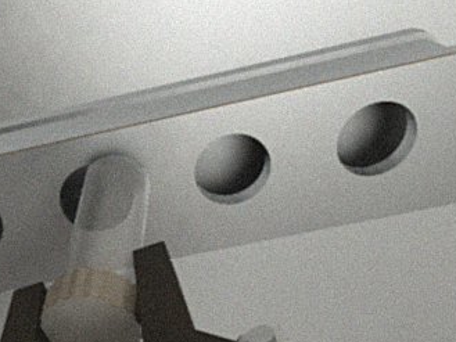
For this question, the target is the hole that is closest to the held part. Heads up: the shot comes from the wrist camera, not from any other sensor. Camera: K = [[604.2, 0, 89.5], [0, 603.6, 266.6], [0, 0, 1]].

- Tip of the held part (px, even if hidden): [117, 179]
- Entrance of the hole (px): [96, 198]
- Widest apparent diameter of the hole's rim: 74 px
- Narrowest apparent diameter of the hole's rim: 67 px
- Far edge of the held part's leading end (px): [119, 202]
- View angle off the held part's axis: 36.7 degrees
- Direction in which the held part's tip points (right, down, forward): [0.14, -0.70, 0.70]
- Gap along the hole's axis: 3.3 mm
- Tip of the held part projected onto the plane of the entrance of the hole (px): [117, 175]

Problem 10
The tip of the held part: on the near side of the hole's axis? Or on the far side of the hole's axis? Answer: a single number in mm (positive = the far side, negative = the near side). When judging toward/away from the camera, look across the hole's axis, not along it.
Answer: -6.9

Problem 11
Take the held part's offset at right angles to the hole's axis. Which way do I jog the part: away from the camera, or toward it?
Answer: away

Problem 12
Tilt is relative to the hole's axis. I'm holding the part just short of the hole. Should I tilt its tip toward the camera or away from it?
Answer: Away from the camera.

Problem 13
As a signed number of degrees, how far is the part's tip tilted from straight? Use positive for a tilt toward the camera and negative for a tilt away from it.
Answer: +12.4°

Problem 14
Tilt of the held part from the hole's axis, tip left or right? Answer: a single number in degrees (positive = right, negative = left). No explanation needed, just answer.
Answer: 8.6

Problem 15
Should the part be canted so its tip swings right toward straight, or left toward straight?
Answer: Left
